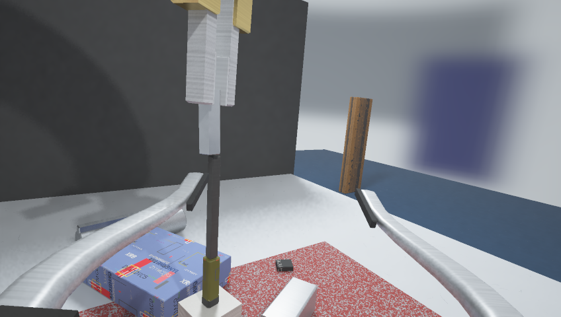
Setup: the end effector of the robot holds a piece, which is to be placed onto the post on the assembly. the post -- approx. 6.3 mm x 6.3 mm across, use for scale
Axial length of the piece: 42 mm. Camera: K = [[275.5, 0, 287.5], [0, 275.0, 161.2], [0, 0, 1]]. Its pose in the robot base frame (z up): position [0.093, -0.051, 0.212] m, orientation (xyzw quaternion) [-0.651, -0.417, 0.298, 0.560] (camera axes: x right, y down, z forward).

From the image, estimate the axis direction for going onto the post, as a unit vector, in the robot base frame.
[0.00, 0.00, -1.00]
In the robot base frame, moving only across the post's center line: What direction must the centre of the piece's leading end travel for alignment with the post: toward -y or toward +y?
+y
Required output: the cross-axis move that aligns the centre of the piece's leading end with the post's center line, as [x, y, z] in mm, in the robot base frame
[-1.6, 3.3, 0.0]
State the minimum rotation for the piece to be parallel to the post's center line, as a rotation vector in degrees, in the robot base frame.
[-2, 0, 0]
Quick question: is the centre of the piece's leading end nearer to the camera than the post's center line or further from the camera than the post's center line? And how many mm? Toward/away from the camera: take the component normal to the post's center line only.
Can't tell exactly from this view: probably between 6.0 mm nearer and 10.0 mm further. I'd look again from closer, or from another side.
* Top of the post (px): (214,155)
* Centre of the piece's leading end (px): (210,152)
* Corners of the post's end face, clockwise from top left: (208,154), (215,154), (219,155), (213,156)
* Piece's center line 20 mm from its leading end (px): (209,123)
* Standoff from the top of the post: 2.0 mm
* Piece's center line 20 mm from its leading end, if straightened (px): (210,123)
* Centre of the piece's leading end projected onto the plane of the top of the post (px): (210,155)
